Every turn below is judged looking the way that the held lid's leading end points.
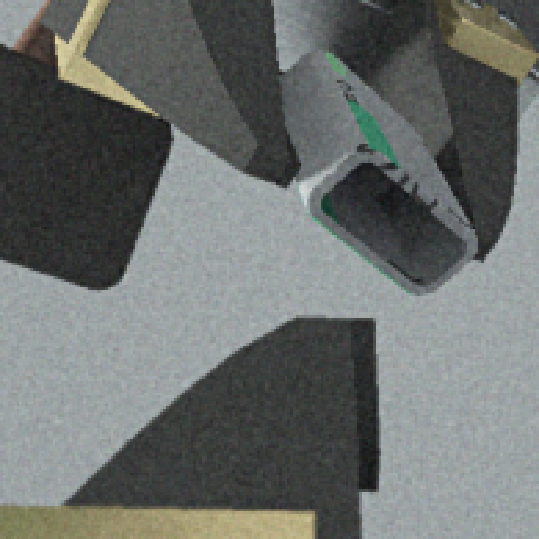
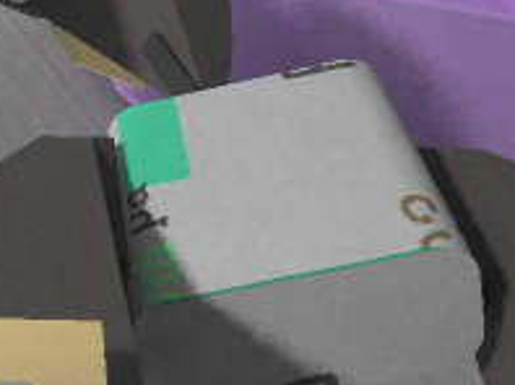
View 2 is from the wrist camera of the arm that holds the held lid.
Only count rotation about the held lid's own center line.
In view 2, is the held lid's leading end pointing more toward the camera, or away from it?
away
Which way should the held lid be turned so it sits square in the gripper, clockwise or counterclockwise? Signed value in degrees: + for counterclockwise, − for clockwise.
-17.0
